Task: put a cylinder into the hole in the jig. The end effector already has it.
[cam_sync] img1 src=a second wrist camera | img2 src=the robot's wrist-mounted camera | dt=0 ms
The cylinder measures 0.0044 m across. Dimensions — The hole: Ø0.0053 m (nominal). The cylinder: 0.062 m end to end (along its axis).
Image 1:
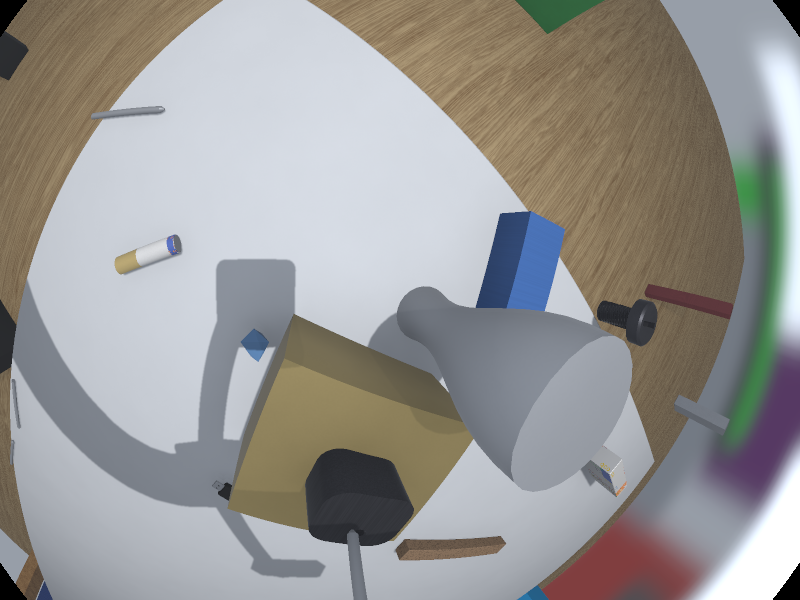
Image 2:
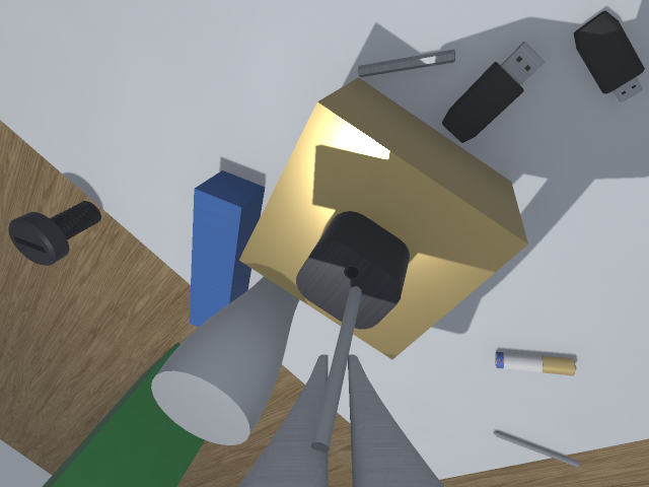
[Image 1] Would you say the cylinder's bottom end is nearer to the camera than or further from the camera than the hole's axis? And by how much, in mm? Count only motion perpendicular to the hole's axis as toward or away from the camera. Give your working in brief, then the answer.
Image 1: tip at [352, 529], hole at [358, 533]
Image 2: tip at [356, 287], hole at [352, 273]
Let g be the gap along the axis, d the offset away from image 1's camera, and s the offset to the right in image 1
s ≈ -2.1 mm
In image 1 it looks -2.1 mm out along the axis: 0.84 g + 0.55 d + 0.01 s = -2.1
In image 2 it looks 4.1 mm out along the axis: 0.62 g - 0.74 d + 0.26 s = 4.1
Solving: g = 1.1 mm, d = -5.4 mm
Answer: 5.4 mm nearer
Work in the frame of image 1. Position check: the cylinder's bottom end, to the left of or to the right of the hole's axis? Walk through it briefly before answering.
Tip at [352, 529], hole at [358, 533]
Gap along the axis ≈ 1.1 mm
Pushed straight in, it lands at [351, 527]
Its miss has a component of 5.3 px to the left
Scale that way ≈ 2.52 px/mm
Offset = 5.3 / 2.52 = 2.1 mm
Answer: Left
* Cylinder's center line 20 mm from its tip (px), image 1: [356, 572]
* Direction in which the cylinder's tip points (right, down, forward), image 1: [-0.19, -0.21, 0.96]
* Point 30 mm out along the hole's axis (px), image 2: [327, 328]
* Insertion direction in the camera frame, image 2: [0.30, -0.51, 0.80]
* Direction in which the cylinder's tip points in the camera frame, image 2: [0.20, -0.52, 0.83]
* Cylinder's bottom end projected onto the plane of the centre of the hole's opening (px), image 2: [357, 285]
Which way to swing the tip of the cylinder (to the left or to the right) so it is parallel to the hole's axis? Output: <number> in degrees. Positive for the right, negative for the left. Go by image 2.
6
